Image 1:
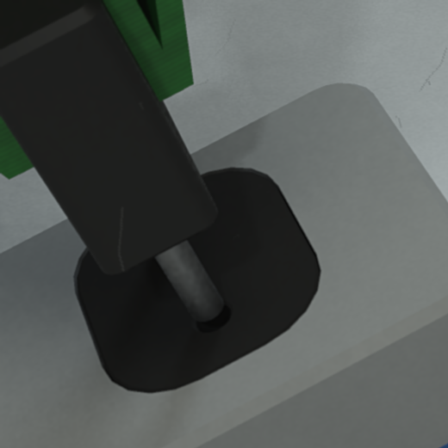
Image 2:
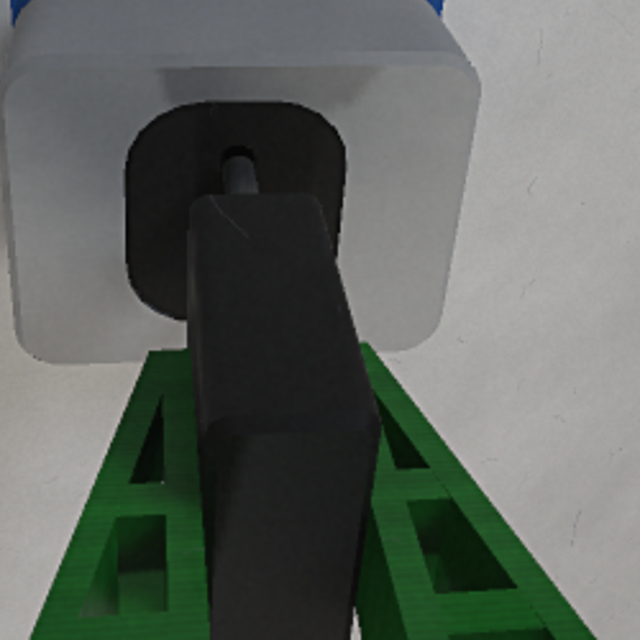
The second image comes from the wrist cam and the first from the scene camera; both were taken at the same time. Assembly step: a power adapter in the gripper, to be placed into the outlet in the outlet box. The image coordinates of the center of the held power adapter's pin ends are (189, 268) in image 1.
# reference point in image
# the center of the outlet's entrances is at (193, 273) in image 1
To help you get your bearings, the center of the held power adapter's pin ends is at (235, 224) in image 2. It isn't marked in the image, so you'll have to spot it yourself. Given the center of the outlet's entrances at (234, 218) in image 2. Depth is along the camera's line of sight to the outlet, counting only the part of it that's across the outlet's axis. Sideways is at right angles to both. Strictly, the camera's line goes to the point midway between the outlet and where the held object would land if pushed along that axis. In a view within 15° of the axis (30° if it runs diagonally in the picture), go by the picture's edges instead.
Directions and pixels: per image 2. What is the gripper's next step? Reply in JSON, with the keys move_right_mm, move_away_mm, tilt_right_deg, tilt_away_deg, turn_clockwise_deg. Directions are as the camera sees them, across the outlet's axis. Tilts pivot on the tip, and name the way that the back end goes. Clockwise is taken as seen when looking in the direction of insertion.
{"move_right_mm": 0.0, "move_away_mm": -0.2, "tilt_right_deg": 0, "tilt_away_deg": 0, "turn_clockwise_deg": 0}
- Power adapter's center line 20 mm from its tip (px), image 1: (122, 157)
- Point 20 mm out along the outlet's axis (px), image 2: (249, 320)
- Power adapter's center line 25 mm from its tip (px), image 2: (254, 359)
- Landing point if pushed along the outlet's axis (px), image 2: (234, 219)
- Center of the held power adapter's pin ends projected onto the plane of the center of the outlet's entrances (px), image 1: (193, 274)
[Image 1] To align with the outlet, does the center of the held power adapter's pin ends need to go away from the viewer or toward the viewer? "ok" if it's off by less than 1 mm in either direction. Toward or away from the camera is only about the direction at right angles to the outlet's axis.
ok
